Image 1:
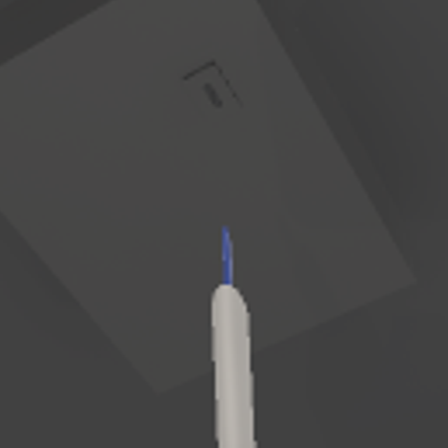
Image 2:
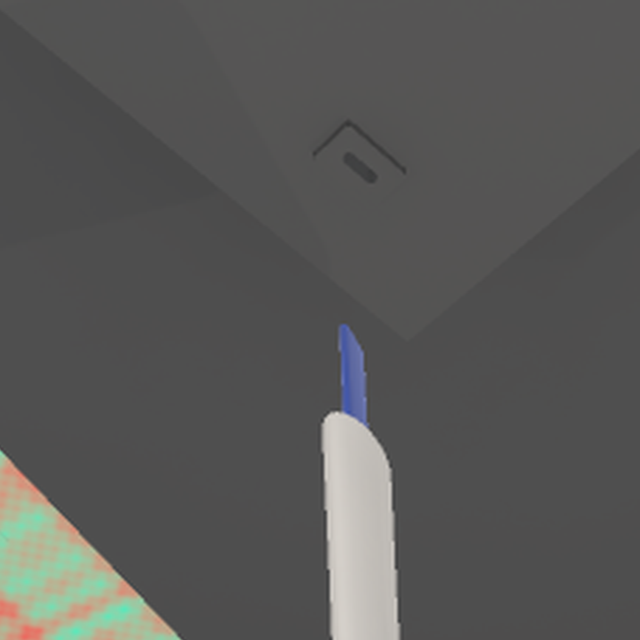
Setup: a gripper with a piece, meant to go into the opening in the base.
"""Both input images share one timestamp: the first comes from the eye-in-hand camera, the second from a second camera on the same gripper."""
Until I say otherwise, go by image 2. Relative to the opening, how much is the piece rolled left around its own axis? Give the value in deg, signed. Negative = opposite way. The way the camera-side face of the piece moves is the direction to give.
-21
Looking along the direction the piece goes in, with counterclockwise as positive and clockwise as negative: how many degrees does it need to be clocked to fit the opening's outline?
21°
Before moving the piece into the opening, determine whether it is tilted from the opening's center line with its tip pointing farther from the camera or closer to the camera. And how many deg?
Closer, 1°
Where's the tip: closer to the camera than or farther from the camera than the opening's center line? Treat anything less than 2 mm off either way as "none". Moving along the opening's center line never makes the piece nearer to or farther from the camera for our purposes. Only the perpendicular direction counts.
none
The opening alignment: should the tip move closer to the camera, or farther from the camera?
Farther
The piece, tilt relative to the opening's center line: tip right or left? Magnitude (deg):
Left, 1°
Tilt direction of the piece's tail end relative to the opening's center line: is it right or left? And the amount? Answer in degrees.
Right, 1°
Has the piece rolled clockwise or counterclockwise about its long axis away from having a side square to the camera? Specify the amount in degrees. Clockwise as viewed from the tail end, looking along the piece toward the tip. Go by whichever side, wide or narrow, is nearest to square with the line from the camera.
Counterclockwise, 23°
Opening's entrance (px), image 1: x=212, y=95
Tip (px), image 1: x=226, y=238
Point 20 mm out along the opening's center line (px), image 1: x=218, y=182
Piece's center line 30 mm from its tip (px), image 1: x=235, y=415
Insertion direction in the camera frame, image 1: [-0.01, -0.74, 0.68]
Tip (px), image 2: x=351, y=339
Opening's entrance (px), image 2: x=360, y=168
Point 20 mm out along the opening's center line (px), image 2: x=363, y=290
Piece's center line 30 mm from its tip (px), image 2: x=364, y=602
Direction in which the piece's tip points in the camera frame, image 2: [0.00, -0.72, 0.69]
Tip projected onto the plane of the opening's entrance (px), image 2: x=348, y=154
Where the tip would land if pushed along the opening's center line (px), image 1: x=217, y=106
